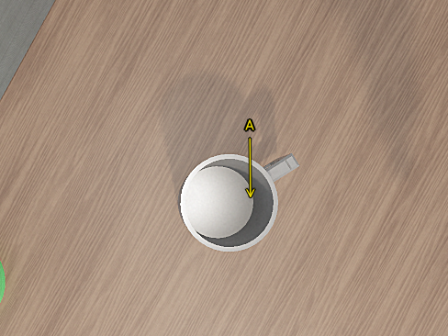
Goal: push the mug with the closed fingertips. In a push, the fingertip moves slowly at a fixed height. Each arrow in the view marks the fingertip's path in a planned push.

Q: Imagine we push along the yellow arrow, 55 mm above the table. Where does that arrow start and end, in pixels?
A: From (249, 138) to (250, 196)

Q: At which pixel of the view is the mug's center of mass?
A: (227, 198)

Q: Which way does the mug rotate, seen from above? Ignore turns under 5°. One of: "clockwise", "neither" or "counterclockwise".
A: clockwise
